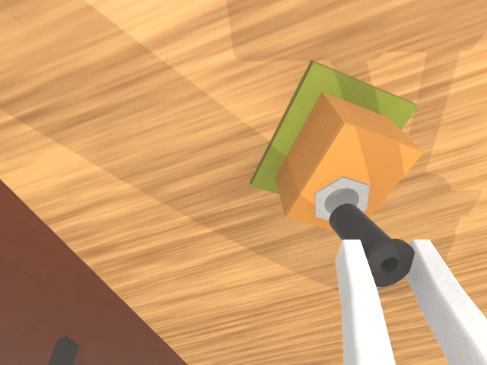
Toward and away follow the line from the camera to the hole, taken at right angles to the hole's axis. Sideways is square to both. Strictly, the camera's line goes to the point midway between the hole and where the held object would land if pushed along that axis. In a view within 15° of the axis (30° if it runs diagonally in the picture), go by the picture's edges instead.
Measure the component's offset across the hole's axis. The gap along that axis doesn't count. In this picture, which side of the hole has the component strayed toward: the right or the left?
It has strayed toward the left.
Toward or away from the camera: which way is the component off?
Toward the camera
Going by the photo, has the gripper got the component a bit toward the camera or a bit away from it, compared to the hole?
A bit toward the camera, 3.3 mm.
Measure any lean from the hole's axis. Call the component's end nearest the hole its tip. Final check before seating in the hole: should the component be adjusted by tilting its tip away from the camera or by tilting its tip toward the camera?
It should be adjusted by tilting its tip 7° toward the camera.
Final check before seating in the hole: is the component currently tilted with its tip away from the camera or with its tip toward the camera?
It is tilted with its tip 7° away from the camera.
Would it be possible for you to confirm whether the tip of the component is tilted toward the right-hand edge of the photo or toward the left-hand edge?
It is tilted toward the left-hand edge.
